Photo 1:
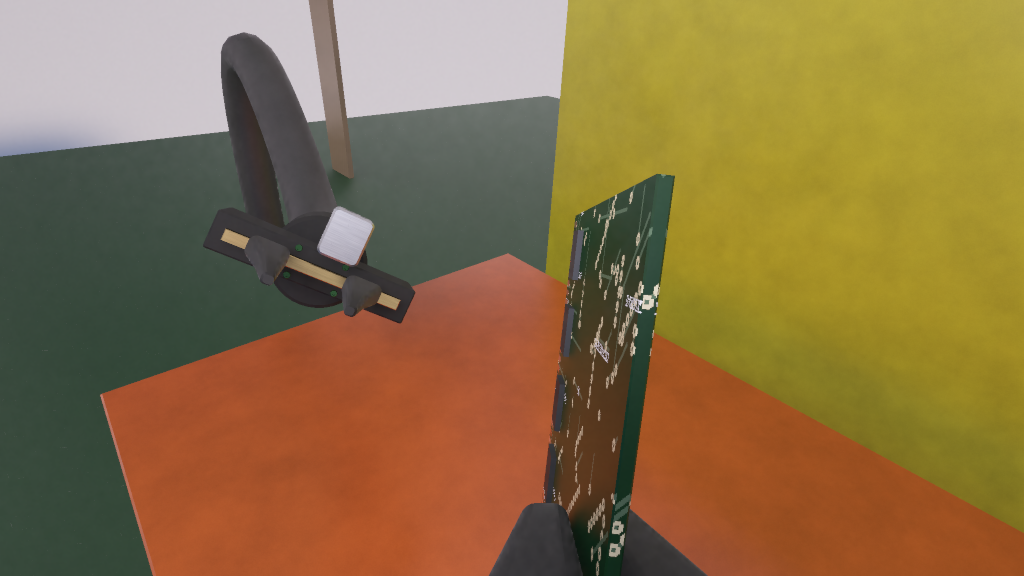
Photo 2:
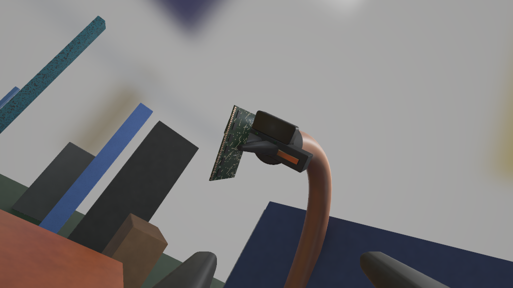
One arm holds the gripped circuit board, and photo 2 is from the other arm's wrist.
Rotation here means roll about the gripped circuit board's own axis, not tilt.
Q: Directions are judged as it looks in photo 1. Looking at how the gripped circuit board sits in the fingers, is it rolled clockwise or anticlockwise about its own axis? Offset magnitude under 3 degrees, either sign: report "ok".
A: Clockwise
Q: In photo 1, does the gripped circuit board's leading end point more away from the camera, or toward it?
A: Away
